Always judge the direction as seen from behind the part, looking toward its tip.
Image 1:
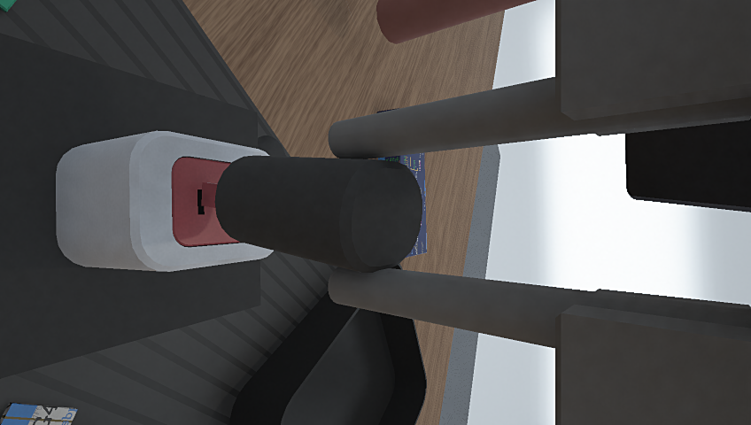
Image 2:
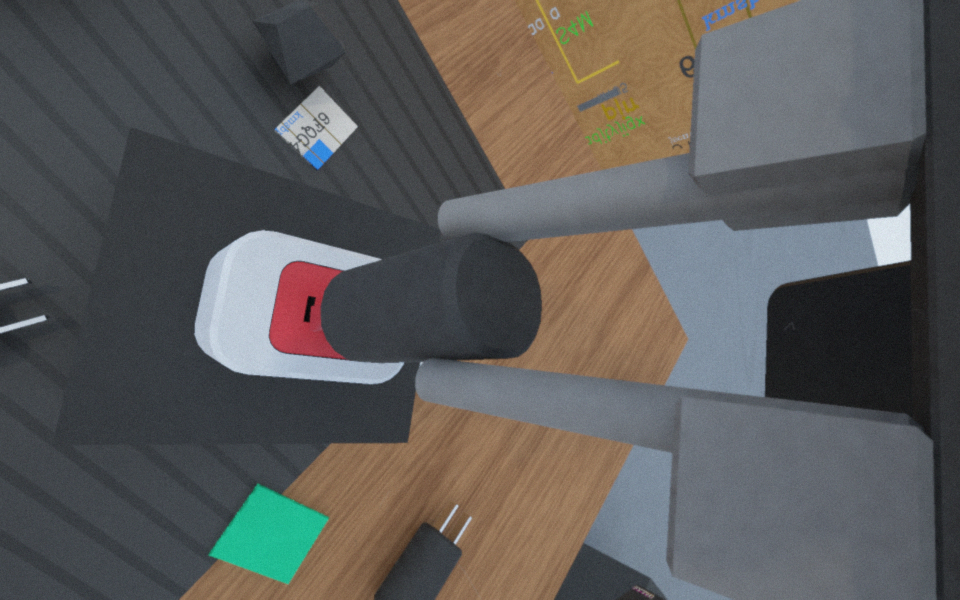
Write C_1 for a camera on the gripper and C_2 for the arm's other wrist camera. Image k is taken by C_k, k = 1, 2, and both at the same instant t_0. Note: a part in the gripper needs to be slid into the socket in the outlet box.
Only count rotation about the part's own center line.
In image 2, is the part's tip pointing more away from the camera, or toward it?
away
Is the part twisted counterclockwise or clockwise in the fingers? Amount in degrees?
2 degrees counterclockwise
